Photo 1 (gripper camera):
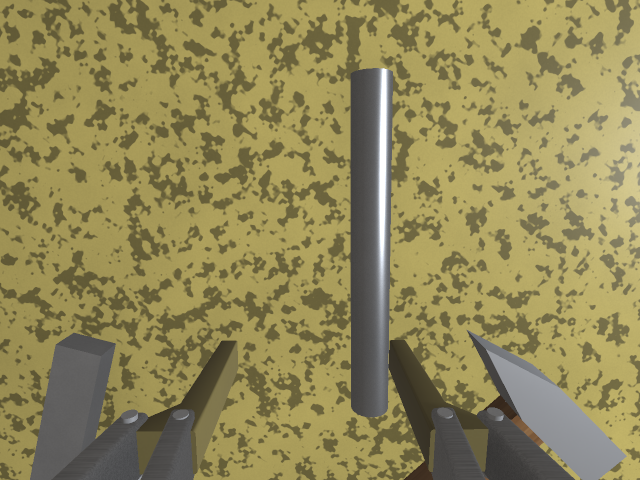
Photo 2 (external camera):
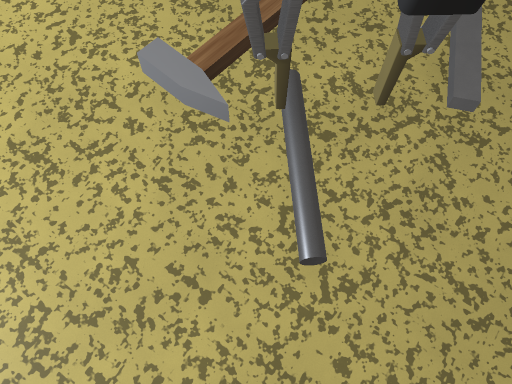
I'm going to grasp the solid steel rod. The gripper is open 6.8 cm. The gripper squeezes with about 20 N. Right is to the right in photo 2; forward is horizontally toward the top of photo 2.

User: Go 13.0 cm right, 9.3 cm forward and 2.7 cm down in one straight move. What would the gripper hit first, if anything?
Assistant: The solid steel rod
